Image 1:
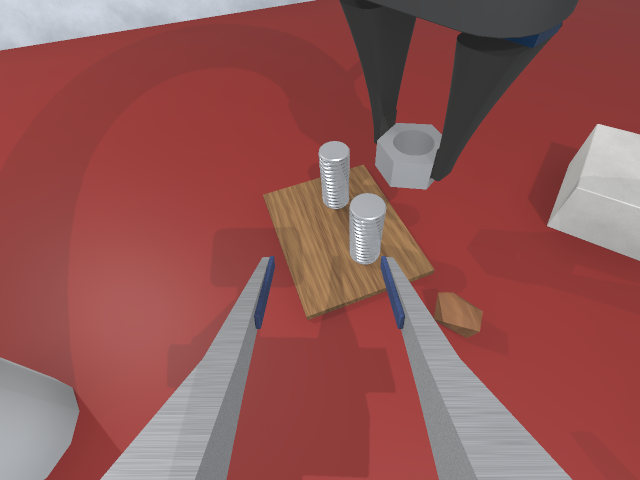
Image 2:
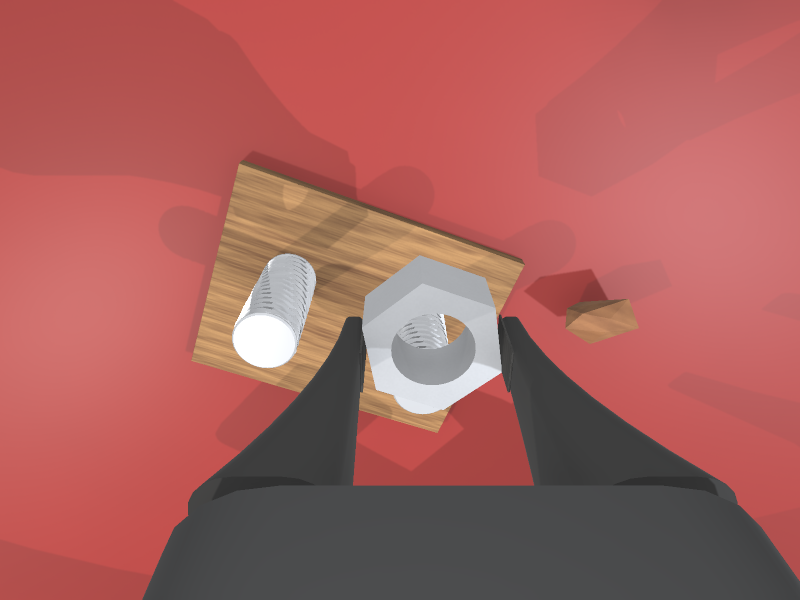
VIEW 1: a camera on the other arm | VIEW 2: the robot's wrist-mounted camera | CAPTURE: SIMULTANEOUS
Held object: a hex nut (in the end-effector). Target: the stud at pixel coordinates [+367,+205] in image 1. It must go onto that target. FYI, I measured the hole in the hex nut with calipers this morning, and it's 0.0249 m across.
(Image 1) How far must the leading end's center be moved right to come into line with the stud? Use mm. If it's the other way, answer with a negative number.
-22.8
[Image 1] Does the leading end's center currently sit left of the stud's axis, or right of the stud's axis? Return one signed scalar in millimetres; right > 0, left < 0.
22.8
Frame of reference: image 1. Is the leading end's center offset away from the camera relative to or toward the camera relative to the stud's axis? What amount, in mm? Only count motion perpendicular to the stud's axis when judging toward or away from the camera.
Away, 28.7 mm
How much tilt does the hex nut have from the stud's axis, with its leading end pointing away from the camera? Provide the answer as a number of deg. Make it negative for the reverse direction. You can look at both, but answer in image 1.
0
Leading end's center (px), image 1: [408, 167]
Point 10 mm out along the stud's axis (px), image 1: [368, 194]
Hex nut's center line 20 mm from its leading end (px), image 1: [413, 142]
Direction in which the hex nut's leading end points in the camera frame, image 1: [0.06, 0.60, 0.80]
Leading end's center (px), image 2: [429, 316]
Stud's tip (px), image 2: [423, 390]
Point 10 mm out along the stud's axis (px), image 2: [424, 407]
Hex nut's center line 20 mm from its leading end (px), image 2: [433, 349]
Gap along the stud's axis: 9.5 mm
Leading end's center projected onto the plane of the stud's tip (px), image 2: [428, 303]
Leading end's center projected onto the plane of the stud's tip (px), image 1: [406, 178]
